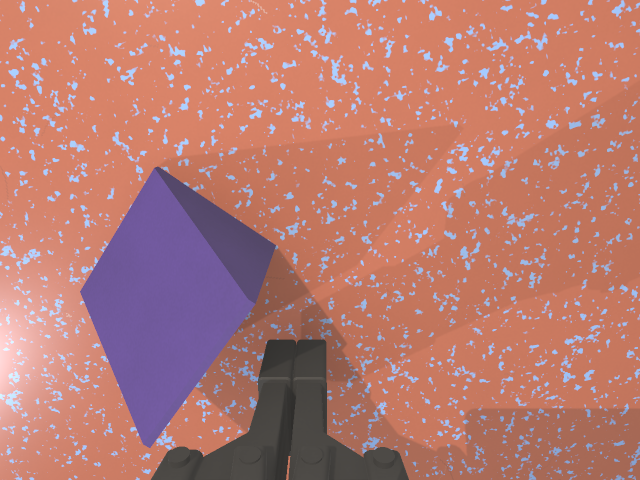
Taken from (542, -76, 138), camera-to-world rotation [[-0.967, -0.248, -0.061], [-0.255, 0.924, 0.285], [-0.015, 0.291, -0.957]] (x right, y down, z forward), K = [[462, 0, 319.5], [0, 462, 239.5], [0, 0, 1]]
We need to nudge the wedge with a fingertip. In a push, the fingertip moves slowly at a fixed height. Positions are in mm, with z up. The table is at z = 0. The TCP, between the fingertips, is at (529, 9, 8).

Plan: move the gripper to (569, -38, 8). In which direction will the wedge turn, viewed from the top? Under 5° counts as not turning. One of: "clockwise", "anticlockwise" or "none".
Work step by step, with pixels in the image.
The push goes from (297, 375) to (203, 206).
In the image, it goes mostly up.
The center of mass is at (181, 296). Projected to the push's height, it's at (188, 287).
The push's line passes right of the center of mass.
Pushing up, right of the center of mass, turns it counterclockwise.
Answer: anticlockwise
